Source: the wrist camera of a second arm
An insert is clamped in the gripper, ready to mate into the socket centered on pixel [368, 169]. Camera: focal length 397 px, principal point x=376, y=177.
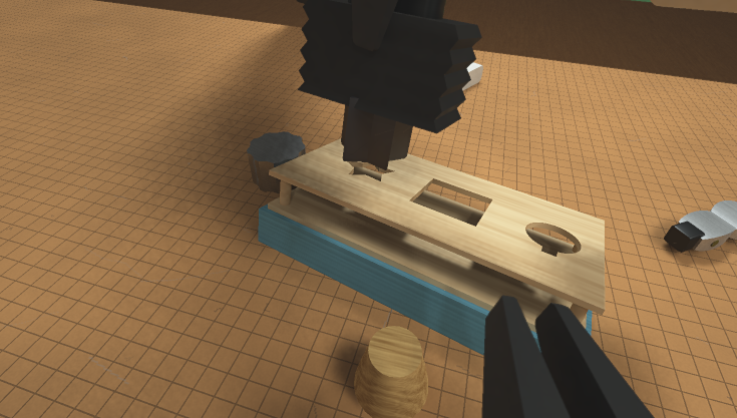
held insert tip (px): x=370, y=155
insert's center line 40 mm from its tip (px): x=390, y=29
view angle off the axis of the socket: 65.5°
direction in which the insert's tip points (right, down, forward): [-0.15, 0.89, 0.43]
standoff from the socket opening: 30 mm
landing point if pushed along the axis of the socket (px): x=359, y=229
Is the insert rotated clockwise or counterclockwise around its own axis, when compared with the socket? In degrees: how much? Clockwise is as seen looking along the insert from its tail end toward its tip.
clockwise, 0.9°
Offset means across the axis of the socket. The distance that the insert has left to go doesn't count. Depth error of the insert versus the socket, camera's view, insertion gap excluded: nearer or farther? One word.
nearer
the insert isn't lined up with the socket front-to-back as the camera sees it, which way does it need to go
back, away from the camera
